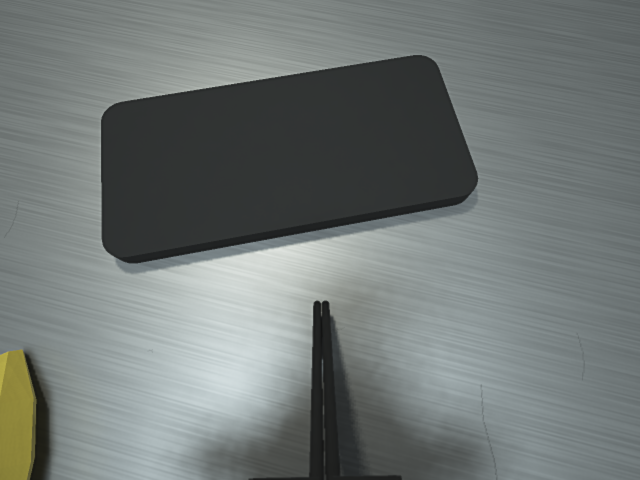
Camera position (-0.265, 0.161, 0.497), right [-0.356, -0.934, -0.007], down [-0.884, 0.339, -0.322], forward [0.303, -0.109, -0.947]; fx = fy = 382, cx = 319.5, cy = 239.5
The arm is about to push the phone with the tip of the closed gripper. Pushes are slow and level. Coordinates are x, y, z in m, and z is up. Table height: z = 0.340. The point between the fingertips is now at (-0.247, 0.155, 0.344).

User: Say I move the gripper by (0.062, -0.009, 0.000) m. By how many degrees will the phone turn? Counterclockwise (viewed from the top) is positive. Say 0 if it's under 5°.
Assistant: 0
